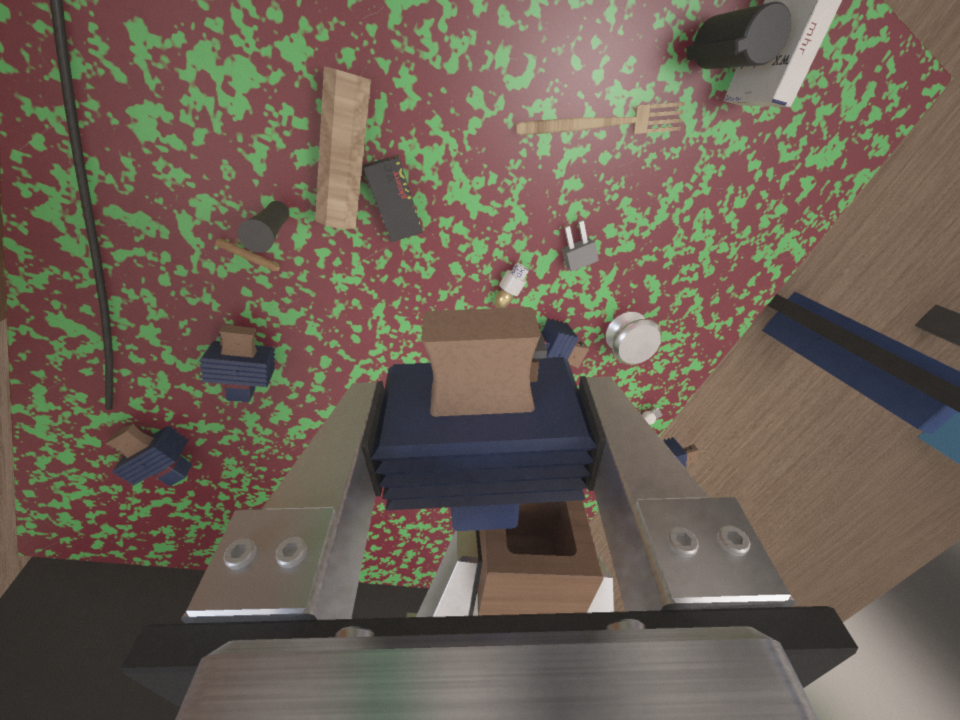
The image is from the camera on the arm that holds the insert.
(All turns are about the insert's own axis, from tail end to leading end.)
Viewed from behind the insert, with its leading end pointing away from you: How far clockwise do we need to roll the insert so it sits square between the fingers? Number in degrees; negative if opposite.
+1.7
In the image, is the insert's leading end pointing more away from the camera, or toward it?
Away
